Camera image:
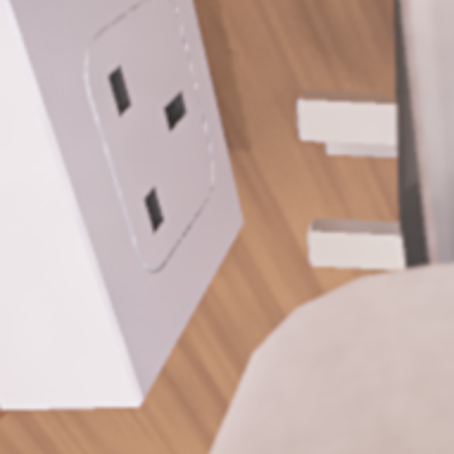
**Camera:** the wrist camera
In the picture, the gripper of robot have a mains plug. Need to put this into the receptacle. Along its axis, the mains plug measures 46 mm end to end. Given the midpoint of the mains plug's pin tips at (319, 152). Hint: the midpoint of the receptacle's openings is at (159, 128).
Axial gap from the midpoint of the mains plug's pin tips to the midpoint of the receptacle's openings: 30.8 mm
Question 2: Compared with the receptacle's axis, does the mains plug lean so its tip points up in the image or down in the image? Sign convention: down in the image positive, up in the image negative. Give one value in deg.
-5
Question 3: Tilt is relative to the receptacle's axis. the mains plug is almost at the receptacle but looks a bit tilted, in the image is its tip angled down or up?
its tip is angled up.
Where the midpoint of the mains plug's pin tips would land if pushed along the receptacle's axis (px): (132, 159)
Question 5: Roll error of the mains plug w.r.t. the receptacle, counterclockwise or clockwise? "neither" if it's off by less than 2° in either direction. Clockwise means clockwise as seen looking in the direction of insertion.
neither
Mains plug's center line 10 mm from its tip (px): (381, 155)
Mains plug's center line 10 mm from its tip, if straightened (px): (381, 150)
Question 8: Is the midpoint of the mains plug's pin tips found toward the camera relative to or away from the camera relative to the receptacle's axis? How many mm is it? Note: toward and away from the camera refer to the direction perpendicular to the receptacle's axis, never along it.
Toward, 10.4 mm
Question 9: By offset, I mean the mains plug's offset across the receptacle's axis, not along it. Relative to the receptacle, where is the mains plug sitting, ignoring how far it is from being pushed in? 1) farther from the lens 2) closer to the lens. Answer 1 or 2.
2
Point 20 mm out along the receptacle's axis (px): (272, 124)
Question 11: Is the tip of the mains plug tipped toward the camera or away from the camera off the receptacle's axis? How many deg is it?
Toward, 2°
